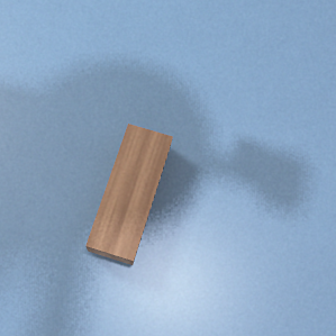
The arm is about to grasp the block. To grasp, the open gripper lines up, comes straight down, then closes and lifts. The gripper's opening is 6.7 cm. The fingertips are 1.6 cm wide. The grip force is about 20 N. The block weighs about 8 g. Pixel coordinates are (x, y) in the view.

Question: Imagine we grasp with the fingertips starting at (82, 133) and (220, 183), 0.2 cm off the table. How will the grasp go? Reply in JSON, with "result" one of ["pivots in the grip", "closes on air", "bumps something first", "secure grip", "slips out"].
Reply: {"result": "secure grip"}
